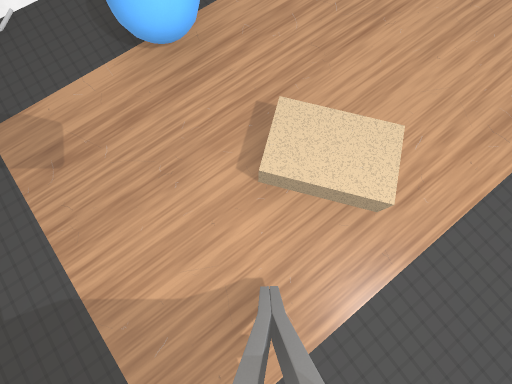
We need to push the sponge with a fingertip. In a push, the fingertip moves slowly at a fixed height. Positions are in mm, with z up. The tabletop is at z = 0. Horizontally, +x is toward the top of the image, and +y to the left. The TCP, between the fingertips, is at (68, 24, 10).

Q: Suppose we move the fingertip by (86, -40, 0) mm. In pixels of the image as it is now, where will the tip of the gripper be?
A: (322, 173)

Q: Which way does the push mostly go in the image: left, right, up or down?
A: up

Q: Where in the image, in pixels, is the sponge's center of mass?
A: (328, 154)

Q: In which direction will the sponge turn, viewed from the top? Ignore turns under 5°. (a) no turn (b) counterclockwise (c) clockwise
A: a

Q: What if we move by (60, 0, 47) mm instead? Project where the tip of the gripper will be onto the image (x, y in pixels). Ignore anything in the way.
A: (272, 191)
